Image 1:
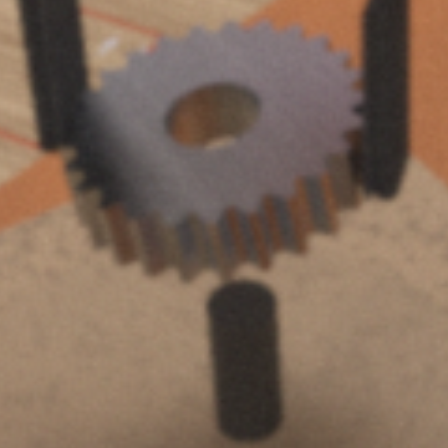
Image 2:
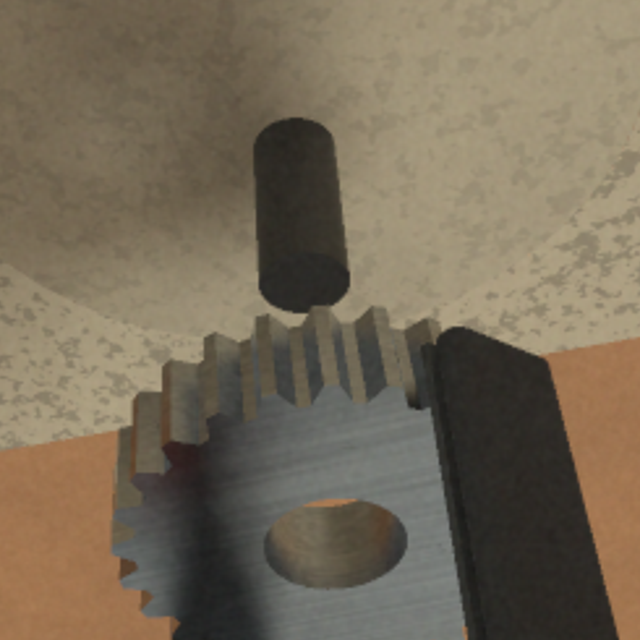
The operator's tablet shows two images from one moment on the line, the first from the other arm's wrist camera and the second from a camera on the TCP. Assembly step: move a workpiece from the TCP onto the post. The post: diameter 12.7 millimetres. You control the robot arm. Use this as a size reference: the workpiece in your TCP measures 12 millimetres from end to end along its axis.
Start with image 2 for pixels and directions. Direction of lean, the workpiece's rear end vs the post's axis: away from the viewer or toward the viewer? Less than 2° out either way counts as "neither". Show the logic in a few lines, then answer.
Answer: Leading end at (324, 463)
10 mm back along its center line: (333, 530)
If it were straight, that would be at (330, 537)
The difference has a component of 6.1 px toward the viewer
At about 4.56 px/mm, that's 6.1 / 4.56 = 1.3 mm
Its rear end leans asin(1.3 / 10) = 7° that way, so its leading end points away from the viewer
Final answer: toward
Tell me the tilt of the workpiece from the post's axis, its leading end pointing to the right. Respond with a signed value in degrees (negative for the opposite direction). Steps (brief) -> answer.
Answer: Leading end at (324, 463)
10 mm back along its center line: (333, 530)
If it were straight, that would be at (330, 537)
The difference has a component of 3.3 px to the right
At about 8.8 px/mm, that's 3.3 / 8.8 = 0.4 mm
Its rear end leans asin(0.4 / 10) = 2° that way, so its leading end points to the left
Final answer: -2
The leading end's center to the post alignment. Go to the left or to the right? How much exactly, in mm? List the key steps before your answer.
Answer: Leading end at (324, 463), post at (304, 283)
Gap along the axis ≈ 30.0 mm
Pushed straight on, it lands at (309, 279)
Its miss has a component of 5.5 px to the right
Scale that way ≈ 7.27 px/mm
Offset = 5.5 / 7.27 = 0.8 mm
Final answer: 0.8 mm left
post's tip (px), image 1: (241, 304)
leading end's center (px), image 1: (227, 170)
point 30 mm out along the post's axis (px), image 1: (232, 172)
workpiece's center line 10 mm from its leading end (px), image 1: (215, 124)
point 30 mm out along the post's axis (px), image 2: (318, 467)
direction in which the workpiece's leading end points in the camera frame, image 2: [0.00, -0.61, 0.79]
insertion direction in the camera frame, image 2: [0.02, -0.71, 0.70]
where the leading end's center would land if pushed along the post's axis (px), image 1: (236, 302)
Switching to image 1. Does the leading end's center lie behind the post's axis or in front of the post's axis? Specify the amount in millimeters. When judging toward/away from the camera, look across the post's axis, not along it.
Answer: 0.5 mm behind
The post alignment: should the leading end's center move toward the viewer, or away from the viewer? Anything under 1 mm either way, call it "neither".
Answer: neither
